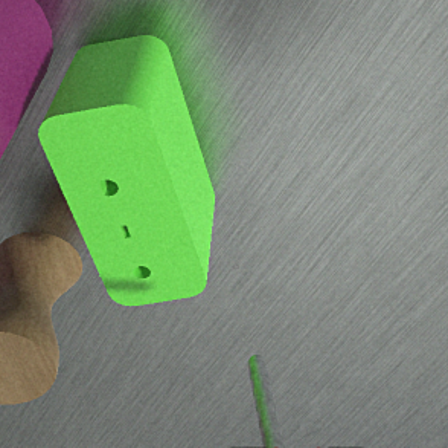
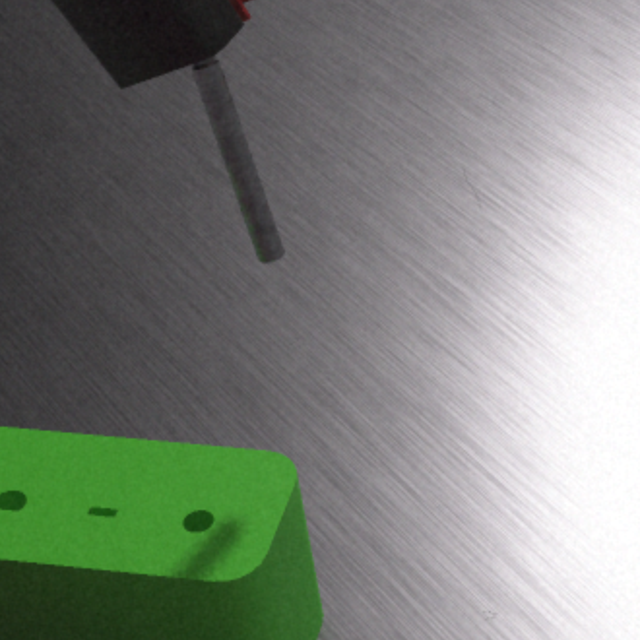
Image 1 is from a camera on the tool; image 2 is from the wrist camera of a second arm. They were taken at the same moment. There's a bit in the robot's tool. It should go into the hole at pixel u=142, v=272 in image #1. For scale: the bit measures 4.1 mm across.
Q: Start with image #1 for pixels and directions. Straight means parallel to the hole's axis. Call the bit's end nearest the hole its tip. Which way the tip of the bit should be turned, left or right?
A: It should be turned to the right.
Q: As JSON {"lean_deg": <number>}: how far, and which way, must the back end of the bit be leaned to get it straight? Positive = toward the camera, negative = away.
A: {"lean_deg": -18}
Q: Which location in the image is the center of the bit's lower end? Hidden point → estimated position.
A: [256, 361]
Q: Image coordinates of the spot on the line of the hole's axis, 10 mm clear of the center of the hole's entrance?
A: [135, 305]
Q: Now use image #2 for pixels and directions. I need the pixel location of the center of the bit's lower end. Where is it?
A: [272, 258]
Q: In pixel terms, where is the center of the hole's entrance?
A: [198, 521]
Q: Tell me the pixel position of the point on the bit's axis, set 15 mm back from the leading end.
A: [239, 163]
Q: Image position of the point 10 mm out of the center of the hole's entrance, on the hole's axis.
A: [186, 470]
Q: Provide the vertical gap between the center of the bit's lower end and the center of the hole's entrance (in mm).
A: 25
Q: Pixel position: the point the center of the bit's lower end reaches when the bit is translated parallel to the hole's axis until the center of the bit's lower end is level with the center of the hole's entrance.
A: [295, 389]
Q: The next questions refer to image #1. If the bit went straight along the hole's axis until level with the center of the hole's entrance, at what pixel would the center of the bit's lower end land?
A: [257, 270]
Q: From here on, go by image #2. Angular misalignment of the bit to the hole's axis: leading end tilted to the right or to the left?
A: Right
